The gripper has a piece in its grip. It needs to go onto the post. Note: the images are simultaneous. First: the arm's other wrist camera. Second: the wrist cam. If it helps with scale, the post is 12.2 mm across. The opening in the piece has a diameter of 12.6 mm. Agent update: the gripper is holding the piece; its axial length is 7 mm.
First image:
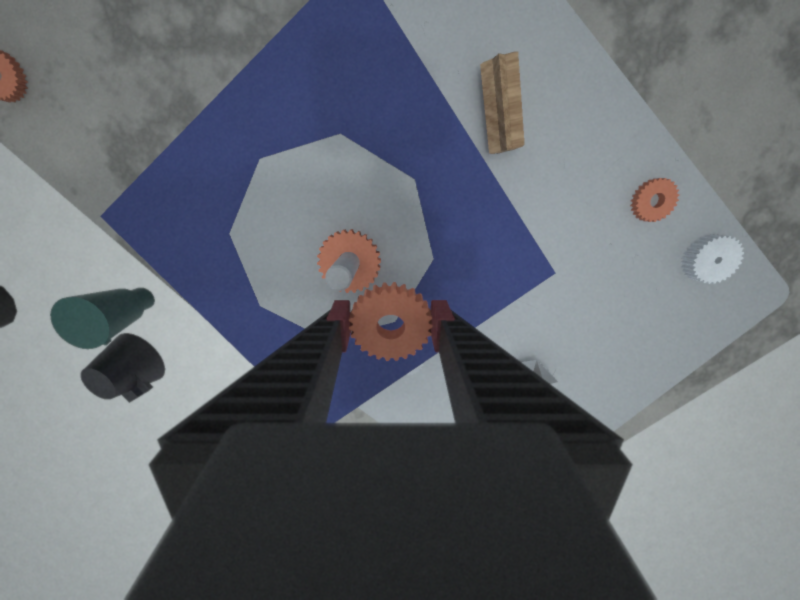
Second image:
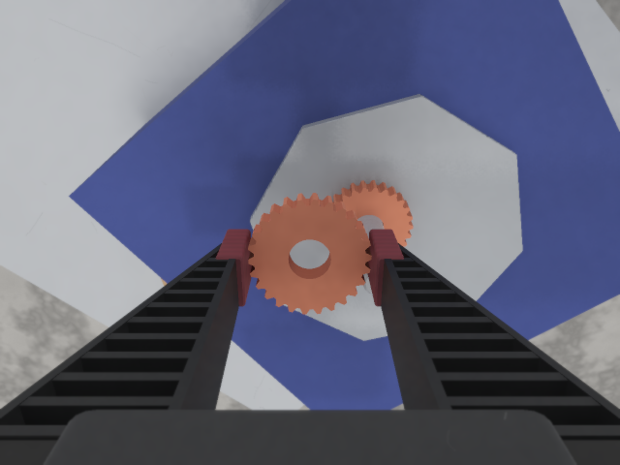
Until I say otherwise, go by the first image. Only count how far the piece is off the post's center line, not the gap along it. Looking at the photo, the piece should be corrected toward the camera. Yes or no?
Yes

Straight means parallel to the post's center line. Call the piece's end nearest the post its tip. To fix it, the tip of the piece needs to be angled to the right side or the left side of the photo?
It needs to be angled to the right side.

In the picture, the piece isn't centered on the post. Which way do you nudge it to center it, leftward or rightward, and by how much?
Leftward, 27.9 mm

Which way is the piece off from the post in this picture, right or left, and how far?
Right, 27.9 mm

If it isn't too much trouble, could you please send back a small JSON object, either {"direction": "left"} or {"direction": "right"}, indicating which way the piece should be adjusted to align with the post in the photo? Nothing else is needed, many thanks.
{"direction": "left"}

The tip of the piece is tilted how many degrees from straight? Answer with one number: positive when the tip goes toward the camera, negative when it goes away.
+9°

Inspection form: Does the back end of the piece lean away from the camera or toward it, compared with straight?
The back end leans 9° away from the camera.
